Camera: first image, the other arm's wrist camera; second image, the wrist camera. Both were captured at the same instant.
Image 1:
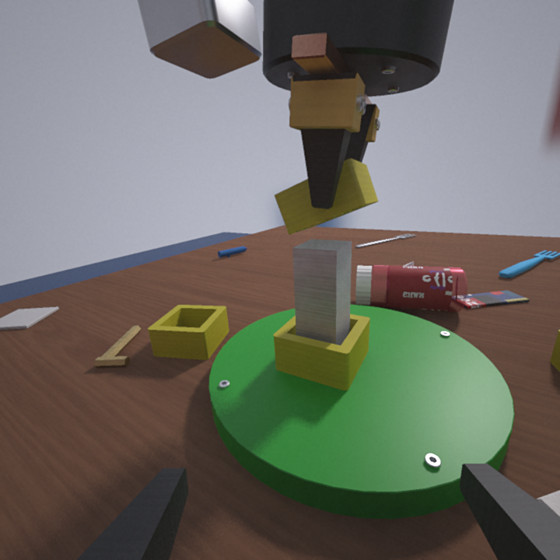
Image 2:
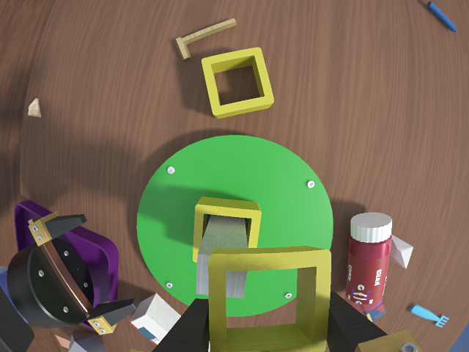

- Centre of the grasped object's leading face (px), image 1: (335, 217)
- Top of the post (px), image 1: (322, 244)
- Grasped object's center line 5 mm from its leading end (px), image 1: (332, 208)
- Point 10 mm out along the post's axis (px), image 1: (322, 224)
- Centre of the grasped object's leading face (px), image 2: (262, 295)
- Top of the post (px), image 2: (221, 277)
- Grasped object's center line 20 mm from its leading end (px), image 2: (271, 311)
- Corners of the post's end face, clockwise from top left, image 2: (197, 253), (249, 258), (243, 298), (196, 293)
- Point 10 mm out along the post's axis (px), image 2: (219, 290)
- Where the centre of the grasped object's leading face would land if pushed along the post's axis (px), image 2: (259, 280)
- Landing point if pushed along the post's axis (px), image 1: (335, 237)

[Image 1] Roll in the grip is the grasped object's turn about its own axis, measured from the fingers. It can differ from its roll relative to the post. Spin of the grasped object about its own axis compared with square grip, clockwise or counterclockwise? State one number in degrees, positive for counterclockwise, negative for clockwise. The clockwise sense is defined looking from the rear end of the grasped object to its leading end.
-1

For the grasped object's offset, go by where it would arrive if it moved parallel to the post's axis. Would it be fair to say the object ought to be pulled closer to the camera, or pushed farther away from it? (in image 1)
pulled

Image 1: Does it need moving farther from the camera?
No.

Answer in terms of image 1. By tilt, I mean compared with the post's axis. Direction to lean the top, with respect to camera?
Toward the camera.

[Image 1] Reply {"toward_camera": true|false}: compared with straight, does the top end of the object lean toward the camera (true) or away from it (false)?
{"toward_camera": false}

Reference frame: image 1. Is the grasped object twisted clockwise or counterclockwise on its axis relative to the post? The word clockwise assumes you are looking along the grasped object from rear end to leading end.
Counterclockwise

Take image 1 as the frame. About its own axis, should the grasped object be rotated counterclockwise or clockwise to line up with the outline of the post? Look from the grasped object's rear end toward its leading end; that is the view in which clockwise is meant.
Clockwise

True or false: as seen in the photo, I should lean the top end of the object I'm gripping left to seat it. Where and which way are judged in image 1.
False

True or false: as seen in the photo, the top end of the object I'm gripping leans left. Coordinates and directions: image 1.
True

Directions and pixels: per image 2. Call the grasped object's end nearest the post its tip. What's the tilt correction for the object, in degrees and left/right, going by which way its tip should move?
4° right

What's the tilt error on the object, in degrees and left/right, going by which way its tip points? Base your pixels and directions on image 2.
4° left
